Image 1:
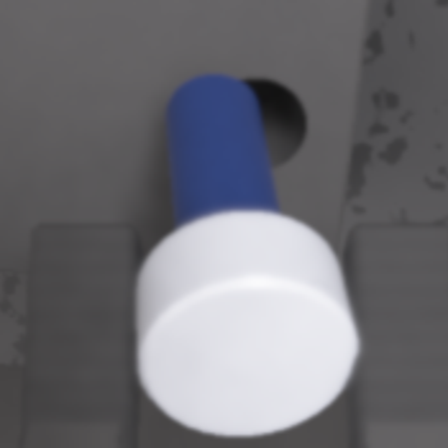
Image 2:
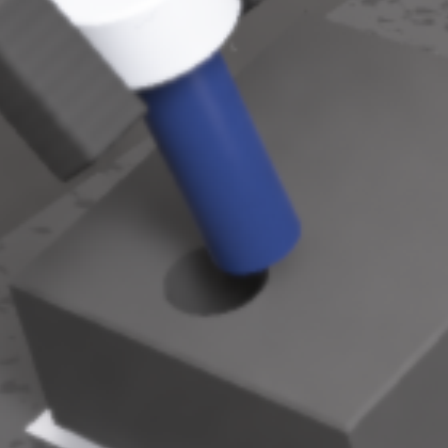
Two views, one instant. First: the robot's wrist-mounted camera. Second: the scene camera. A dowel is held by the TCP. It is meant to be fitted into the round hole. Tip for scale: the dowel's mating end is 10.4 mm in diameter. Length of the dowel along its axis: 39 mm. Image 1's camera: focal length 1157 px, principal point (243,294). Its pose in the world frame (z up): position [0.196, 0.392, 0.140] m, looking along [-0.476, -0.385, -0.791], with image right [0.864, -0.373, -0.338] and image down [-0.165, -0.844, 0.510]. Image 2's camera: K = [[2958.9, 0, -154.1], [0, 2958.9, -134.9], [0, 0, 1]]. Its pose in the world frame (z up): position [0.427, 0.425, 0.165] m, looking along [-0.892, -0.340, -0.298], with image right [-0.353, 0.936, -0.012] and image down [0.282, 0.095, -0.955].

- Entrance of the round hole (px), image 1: (255,126)
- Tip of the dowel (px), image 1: (212,115)
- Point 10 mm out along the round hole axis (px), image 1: (258,167)
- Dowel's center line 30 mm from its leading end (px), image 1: (239,293)
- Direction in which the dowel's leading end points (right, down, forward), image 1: [-0.10, -0.66, 0.75]
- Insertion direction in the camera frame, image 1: [-0.02, -0.56, 0.83]
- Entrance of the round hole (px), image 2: (215,278)
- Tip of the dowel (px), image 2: (255,239)
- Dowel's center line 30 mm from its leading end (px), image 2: (154,30)
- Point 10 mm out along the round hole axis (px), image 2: (196,209)
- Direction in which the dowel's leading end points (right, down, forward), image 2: [0.41, 0.79, 0.46]
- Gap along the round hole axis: 3 mm
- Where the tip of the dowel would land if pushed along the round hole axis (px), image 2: (260,257)
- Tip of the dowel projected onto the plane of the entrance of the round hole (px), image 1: (212,104)
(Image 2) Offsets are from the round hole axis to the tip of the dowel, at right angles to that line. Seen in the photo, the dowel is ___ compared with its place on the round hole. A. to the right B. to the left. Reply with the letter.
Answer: A
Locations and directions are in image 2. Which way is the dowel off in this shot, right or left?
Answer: It's off to the right.
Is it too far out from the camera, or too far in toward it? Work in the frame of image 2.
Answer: Too far out from the camera, 2 mm.
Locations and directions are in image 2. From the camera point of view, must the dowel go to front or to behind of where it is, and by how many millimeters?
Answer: To front, 2 mm
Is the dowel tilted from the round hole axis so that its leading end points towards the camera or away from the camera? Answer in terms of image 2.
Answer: Towards
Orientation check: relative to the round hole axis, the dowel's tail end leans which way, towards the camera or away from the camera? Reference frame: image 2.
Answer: Away
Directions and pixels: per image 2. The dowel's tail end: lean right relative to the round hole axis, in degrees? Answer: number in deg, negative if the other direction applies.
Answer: -8.5
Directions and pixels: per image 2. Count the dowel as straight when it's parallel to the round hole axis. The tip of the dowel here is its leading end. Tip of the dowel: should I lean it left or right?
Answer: Left.
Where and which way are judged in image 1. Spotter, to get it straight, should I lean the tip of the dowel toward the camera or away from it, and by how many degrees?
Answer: Away from the camera, 7.4°
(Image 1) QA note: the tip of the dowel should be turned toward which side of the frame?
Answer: Right
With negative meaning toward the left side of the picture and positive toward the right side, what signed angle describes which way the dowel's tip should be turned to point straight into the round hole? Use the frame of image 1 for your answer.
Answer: +4.6°
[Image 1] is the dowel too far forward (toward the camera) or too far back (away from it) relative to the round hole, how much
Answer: too far forward, 3 mm
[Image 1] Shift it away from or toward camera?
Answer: Away
